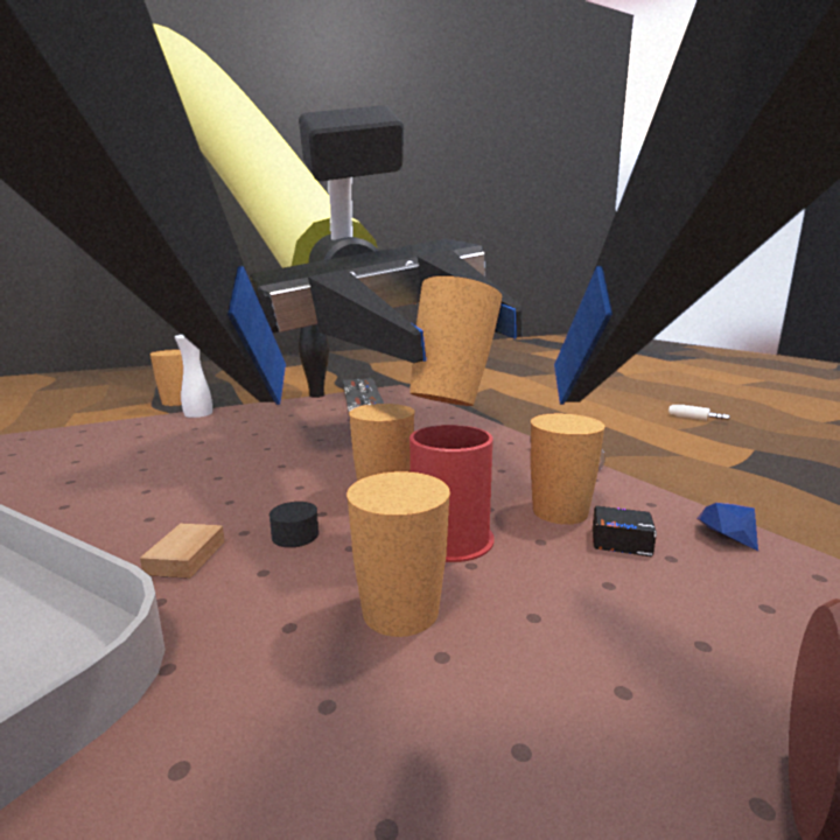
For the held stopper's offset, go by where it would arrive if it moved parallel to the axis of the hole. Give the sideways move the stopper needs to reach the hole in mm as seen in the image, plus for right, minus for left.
+4 mm
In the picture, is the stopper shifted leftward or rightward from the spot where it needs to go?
It's shifted leftward.
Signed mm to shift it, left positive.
-4 mm
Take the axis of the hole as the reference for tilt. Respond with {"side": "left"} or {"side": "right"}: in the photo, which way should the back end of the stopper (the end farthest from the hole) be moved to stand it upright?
{"side": "left"}
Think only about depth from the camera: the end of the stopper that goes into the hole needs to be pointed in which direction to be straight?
Away from the camera
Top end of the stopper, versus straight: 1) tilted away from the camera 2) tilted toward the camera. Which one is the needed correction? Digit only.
2
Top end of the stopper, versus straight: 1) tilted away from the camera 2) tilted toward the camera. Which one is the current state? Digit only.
1
